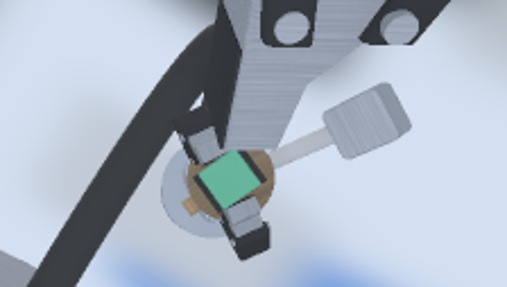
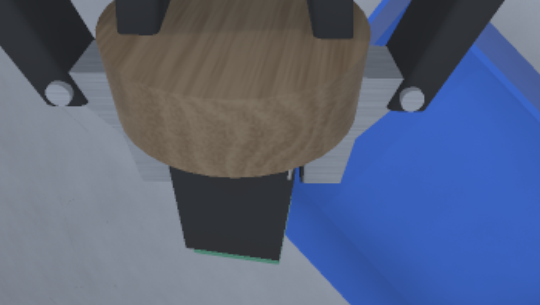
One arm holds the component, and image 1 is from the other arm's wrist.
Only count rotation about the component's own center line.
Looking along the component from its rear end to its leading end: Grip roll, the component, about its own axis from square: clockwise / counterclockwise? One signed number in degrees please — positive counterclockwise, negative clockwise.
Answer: -10

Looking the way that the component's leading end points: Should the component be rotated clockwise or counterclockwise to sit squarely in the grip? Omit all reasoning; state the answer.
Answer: counterclockwise
